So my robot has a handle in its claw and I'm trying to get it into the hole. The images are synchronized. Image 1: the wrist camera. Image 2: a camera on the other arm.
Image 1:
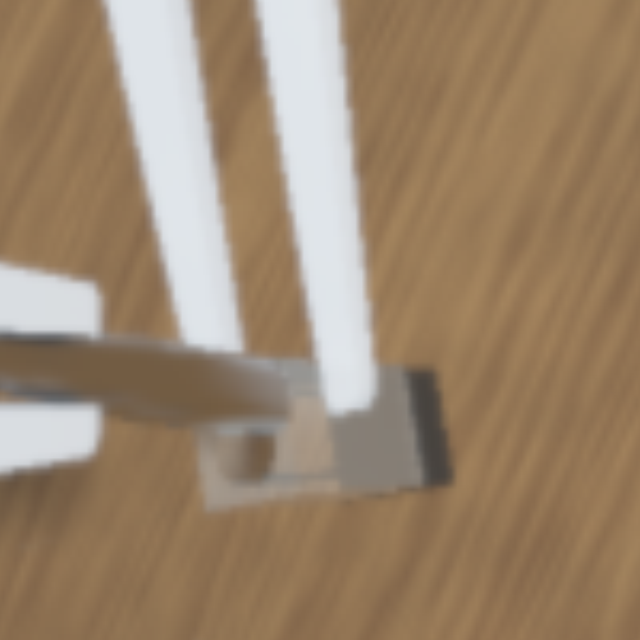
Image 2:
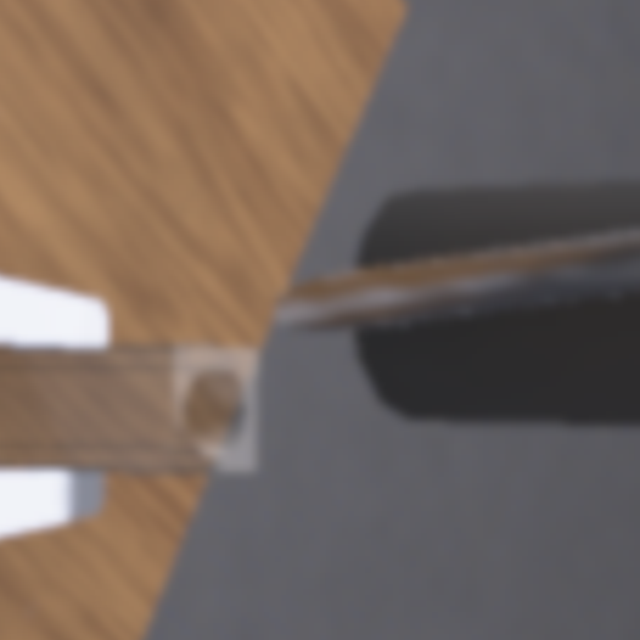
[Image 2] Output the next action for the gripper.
Swing the handle's rear end 6.7° down in the image, pivoting on its leading end. Twist it 3.7° clockwise, as seen from its rear end. Shift the handle 9.0 mm down in the image and 2.1 mm farther from the camera. Then slide it straight in.
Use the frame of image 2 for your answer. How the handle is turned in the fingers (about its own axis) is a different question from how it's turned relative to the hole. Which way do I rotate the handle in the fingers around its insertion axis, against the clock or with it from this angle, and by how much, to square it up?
With the clock, 15.2°
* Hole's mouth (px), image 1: (241, 435)
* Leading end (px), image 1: (277, 397)
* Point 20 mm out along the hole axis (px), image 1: (155, 435)
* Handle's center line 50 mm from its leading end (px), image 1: (88, 373)
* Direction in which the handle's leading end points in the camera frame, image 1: [0.18, 0.03, 0.98]
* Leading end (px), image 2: (288, 309)
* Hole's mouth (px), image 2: (216, 409)
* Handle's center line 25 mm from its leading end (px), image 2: (546, 273)
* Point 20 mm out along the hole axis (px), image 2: (412, 412)
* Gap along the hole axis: 8.8 mm
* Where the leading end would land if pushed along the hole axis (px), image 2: (204, 310)
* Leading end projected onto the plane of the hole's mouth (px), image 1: (311, 398)
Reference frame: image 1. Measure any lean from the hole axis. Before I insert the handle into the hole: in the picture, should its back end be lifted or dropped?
Dropped
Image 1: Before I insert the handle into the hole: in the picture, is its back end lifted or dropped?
Lifted
